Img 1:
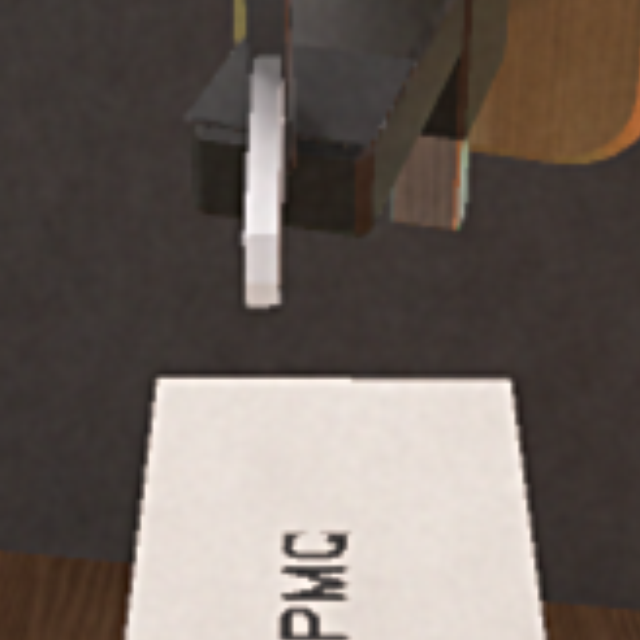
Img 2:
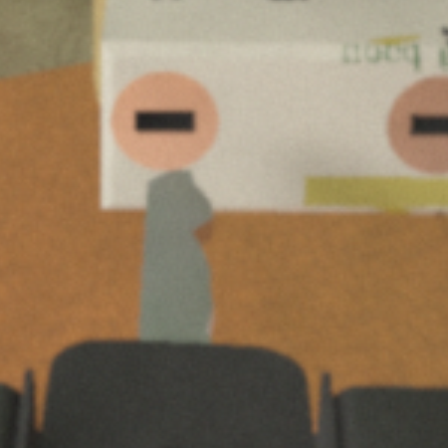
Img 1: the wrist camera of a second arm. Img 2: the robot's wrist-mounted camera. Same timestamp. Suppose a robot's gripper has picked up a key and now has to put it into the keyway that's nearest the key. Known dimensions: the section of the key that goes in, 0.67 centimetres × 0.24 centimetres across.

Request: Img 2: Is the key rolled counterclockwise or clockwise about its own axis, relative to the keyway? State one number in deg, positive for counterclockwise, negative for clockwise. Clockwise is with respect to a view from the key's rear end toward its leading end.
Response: -2
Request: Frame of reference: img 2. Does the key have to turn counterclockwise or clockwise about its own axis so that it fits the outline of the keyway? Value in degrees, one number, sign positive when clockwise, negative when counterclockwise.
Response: -2
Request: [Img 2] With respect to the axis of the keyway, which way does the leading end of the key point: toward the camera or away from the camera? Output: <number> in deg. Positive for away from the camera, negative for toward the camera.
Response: 0
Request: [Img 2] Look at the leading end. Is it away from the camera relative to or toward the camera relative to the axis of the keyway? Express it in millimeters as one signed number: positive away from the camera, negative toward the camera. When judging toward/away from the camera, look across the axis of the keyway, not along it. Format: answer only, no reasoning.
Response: -3.9
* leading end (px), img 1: x=262, y=294
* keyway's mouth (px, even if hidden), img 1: x=312, y=463
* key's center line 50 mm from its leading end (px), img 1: x=271, y=10
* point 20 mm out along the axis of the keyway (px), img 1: x=314, y=297
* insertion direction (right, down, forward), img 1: [0.04, 0.55, -0.83]
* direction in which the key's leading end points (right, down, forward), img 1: [0.05, 0.56, -0.83]
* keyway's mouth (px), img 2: x=164, y=121
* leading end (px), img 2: x=180, y=180
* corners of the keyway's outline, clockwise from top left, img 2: x=134, y=109, x=195, y=110, x=195, y=132, x=134, y=131
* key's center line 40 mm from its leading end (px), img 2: x=177, y=408
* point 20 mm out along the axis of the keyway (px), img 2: x=162, y=199
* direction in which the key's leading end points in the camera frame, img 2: [-0.01, -0.31, 0.95]
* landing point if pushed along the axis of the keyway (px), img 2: x=180, y=91
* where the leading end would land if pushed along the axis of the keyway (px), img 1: x=252, y=486
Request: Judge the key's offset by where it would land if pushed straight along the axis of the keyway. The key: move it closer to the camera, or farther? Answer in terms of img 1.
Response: Closer
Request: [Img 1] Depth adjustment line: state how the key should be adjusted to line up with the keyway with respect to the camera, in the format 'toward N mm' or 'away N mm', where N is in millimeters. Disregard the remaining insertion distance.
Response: toward 1.9 mm
